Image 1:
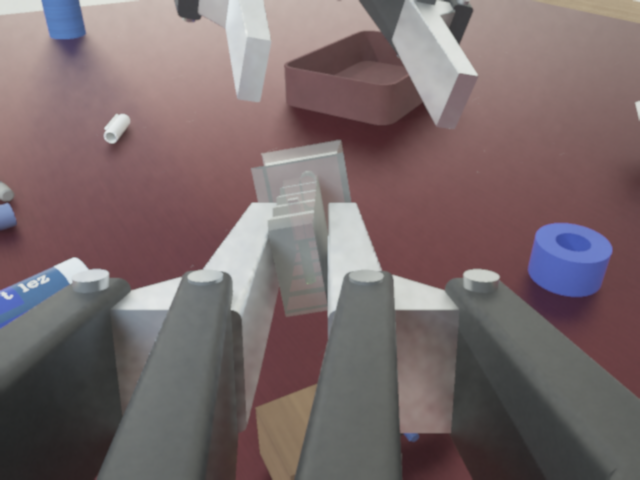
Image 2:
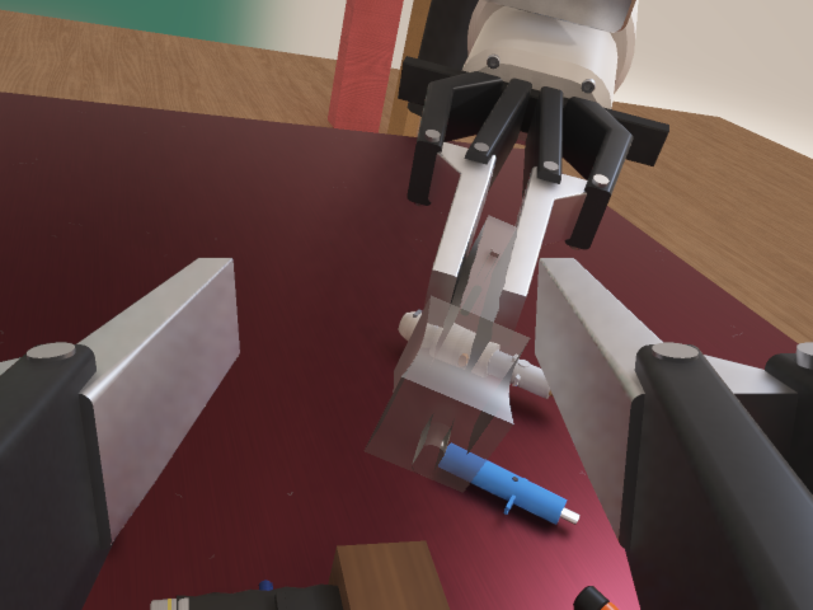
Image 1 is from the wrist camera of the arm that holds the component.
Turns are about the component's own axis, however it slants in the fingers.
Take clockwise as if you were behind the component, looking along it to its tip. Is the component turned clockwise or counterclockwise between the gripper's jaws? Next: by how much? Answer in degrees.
10° counterclockwise
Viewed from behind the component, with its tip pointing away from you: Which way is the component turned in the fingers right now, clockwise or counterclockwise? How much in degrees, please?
10° counterclockwise
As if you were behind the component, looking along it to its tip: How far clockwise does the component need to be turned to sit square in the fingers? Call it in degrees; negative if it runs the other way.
+10
